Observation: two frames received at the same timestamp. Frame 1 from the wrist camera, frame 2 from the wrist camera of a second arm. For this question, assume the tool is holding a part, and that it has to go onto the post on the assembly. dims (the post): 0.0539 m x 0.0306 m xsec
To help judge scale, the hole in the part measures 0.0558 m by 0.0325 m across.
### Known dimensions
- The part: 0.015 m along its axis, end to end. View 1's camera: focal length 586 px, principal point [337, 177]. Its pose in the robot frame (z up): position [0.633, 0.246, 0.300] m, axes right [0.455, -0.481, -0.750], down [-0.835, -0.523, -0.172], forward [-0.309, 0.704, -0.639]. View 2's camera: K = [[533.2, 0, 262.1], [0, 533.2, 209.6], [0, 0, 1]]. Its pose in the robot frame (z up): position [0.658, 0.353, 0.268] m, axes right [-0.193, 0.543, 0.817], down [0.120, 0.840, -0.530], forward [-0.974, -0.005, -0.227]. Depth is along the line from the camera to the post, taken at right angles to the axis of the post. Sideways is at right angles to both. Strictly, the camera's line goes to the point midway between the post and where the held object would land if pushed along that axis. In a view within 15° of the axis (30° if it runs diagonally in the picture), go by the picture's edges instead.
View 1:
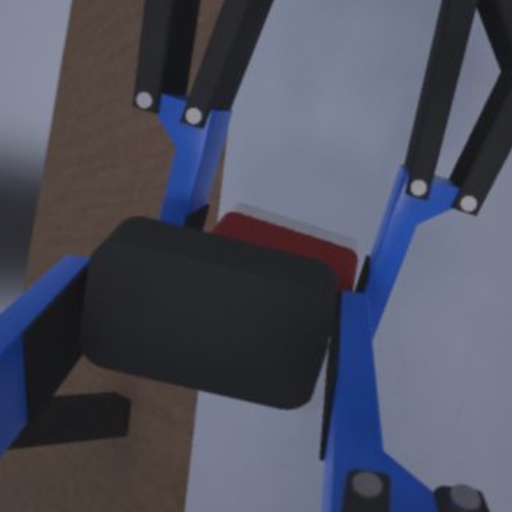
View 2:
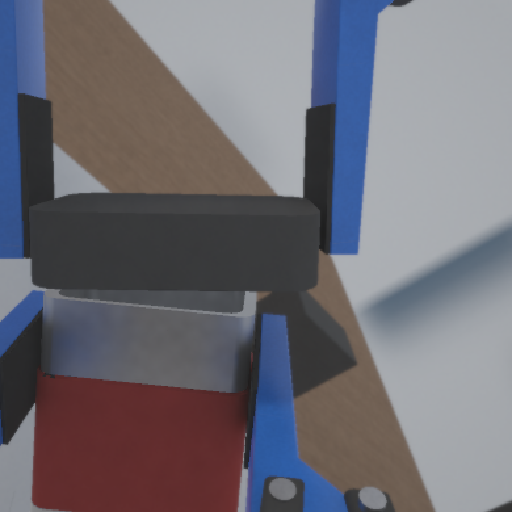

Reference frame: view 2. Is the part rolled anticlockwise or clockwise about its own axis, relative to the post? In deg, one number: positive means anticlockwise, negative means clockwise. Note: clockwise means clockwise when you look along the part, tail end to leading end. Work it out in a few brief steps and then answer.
Across its leading end, its midline runs from [52, 267] to [311, 270]
Matched to the post, that would run from [54, 265] to [312, 271]
So it's rolled about 2° anticlockwise
Answer: 2
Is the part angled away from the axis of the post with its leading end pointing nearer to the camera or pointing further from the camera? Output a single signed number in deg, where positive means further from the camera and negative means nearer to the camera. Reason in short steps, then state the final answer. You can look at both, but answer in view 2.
Leading end at [183, 268]
10 mm back along its center line: [183, 226]
If it were straight, that would be at [186, 226]
The difference has a component of 0.2 px further from the camera
At about 0.81 px/mm, that's 0.2 / 0.81 = 0.2 mm
Its tail end leans asin(0.2 / 10) = 1° that way, so its leading end points nearer to the camera
Answer: -1
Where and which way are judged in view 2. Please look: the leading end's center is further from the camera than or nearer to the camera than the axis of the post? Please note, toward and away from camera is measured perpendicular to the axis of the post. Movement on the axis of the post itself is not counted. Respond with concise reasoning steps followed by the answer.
View 2: leading end at [183, 268], post at [158, 289]
View 1: leading end at [219, 297], post at [244, 349]
Let g be the gap along the axis, d the offset away from view 2's camera, and s the offset to the right in view 2
s ≈ 5.6 mm
In view 2 it looks 5.0 mm out along the axis: 0.95 g + 0.3 d - 0.01 s = 5.0
In view 1 it looks -9.5 mm out along the axis: 0.6 g + 0.77 d + 0.22 s = -9.5
Solving: g = 12.9 mm, d = -24.0 mm
Answer: Nearer
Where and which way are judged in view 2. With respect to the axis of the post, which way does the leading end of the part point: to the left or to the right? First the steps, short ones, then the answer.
Leading end at [183, 268]
10 mm back along its center line: [183, 226]
If it were straight, that would be at [186, 226]
The difference has a component of 3.5 px to the left
At about 4.44 px/mm, that's 3.5 / 4.44 = 0.8 mm
Its tail end leans asin(0.8 / 10) = 5° that way, so its leading end points to the right
Answer: Right
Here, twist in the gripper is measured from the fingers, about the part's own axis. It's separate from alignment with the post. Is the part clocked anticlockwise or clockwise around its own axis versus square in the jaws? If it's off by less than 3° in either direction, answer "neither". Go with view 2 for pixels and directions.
Clockwise
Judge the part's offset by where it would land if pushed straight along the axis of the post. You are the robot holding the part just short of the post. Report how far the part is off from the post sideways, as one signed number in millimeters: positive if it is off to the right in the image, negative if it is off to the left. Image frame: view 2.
+5.6 mm
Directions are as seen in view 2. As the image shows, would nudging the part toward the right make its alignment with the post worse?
Yes
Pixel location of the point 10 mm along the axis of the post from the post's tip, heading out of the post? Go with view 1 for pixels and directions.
[235, 369]
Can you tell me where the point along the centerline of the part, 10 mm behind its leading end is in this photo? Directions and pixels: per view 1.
[210, 317]
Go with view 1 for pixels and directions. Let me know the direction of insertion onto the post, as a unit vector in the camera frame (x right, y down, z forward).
[0.11, -0.29, 0.95]
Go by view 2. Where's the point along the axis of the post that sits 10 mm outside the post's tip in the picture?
[161, 254]
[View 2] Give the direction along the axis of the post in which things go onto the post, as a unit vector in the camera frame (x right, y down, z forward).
[-0.10, 0.98, 0.14]
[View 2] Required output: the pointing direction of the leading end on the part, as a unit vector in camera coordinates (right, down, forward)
[-0.02, 0.99, 0.13]
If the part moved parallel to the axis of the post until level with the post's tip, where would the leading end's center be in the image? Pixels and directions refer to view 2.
[178, 321]
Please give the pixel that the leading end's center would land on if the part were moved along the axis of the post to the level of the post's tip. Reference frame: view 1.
[232, 275]
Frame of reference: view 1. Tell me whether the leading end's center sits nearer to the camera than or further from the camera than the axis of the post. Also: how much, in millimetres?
Nearer, 20.5 mm
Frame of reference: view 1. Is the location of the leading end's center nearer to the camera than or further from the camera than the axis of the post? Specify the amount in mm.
Nearer, 20.5 mm
